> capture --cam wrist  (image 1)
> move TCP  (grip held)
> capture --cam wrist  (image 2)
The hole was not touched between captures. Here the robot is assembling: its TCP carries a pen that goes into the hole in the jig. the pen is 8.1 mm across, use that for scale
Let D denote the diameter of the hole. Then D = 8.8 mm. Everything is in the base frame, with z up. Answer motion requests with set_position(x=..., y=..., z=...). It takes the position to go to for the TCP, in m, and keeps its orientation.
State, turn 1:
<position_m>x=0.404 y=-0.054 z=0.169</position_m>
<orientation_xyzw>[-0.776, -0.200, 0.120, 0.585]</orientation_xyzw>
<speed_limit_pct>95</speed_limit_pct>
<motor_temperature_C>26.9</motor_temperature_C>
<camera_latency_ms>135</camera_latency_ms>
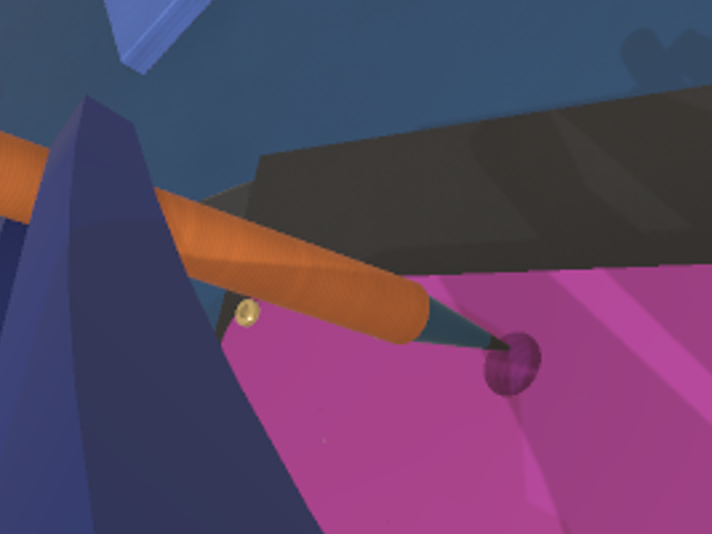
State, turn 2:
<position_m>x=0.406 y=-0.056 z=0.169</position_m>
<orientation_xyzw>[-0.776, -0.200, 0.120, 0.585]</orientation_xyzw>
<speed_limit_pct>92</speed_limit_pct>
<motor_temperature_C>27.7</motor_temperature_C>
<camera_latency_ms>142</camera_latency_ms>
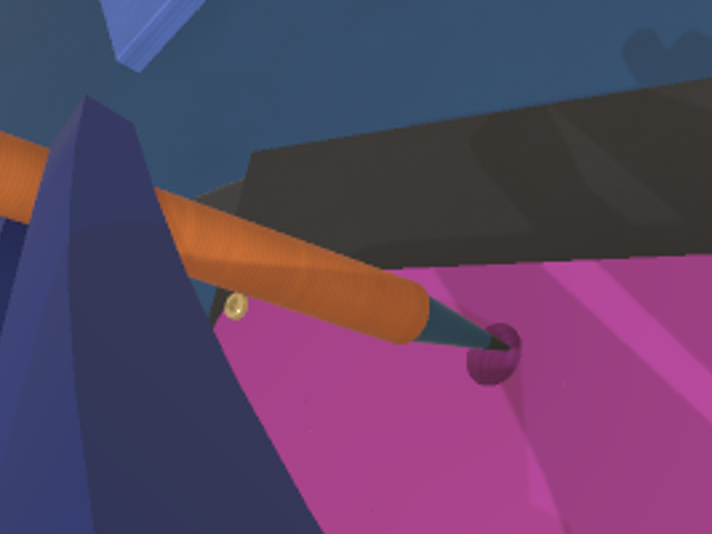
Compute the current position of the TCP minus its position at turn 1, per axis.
x=0.002 y=-0.002 z=0.000
